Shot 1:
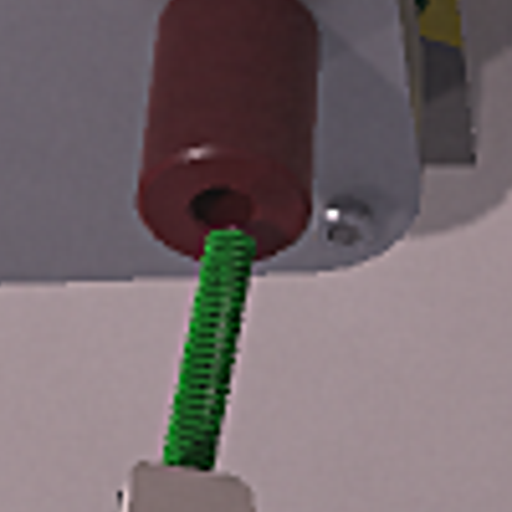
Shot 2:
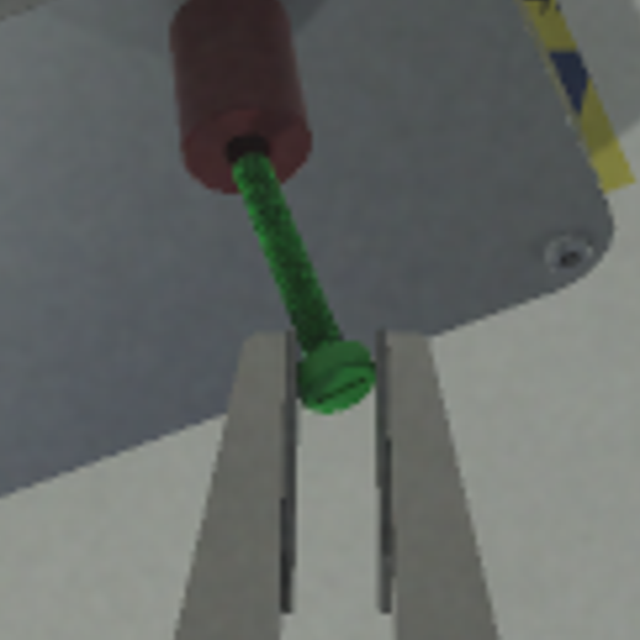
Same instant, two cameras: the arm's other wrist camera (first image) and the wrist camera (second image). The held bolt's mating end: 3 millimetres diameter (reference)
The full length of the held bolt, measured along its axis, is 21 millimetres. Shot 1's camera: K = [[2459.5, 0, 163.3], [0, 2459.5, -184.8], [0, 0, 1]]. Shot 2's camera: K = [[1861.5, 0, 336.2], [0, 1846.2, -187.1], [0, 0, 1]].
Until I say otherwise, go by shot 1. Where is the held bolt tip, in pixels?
[232, 241]
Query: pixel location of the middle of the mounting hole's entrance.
[223, 211]
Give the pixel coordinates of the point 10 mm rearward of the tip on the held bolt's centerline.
[201, 397]
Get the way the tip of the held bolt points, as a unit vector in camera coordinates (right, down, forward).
[0.19, -0.75, 0.63]
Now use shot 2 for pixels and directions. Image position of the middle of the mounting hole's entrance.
[247, 152]
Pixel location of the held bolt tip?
[250, 165]
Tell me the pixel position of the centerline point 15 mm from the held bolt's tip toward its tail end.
[312, 320]
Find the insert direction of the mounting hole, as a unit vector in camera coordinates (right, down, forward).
[-0.14, -0.57, 0.81]
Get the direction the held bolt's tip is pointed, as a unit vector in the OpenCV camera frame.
[-0.33, -0.60, 0.73]
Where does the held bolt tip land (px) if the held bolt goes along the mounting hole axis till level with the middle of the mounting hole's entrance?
[247, 146]
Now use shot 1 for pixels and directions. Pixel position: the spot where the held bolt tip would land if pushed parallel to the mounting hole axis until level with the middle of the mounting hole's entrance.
[234, 213]
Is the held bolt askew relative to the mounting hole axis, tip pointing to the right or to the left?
right
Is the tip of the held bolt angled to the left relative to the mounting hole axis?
no
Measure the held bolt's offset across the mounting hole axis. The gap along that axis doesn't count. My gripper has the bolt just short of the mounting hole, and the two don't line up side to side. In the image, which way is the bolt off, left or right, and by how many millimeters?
Right, 1 mm
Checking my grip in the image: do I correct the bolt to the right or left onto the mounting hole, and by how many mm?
Left, 1 mm
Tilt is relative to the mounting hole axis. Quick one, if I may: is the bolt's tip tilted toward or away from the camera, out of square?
Toward
